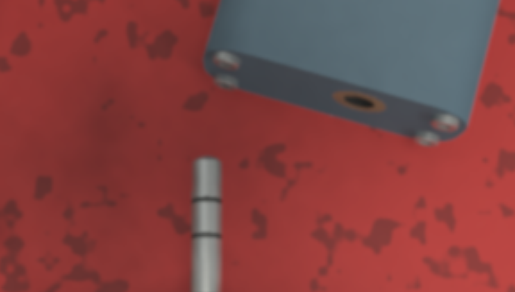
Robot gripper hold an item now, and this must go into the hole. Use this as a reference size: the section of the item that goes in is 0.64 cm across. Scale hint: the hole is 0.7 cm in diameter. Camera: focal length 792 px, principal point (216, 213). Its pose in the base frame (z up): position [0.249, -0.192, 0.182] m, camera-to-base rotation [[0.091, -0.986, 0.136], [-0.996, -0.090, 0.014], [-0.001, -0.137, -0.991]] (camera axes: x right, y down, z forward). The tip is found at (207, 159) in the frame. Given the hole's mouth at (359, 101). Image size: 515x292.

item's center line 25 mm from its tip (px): (206, 275)
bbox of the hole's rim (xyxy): [343, 95, 375, 107]
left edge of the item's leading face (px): (196, 159)
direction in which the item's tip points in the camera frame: [0.00, -0.97, 0.23]
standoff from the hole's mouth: 21.2 mm
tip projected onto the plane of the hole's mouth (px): (234, 66)
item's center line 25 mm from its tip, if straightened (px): (173, 272)

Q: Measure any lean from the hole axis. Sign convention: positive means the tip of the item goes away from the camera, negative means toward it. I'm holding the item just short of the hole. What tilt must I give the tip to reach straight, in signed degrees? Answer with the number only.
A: -5

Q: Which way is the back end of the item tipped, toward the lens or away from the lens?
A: Toward the lens

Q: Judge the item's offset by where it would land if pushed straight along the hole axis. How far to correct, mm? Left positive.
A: -27.8 mm

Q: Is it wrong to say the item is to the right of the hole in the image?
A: Yes

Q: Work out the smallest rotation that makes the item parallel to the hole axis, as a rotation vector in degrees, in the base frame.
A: [-1, -5, -16]

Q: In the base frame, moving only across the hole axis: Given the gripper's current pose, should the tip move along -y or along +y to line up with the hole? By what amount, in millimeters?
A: -y, 27.3 mm

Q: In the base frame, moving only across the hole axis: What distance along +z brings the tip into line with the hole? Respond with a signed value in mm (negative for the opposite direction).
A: 0.1

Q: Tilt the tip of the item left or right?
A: Right

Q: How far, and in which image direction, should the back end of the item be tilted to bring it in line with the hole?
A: 16° to the left
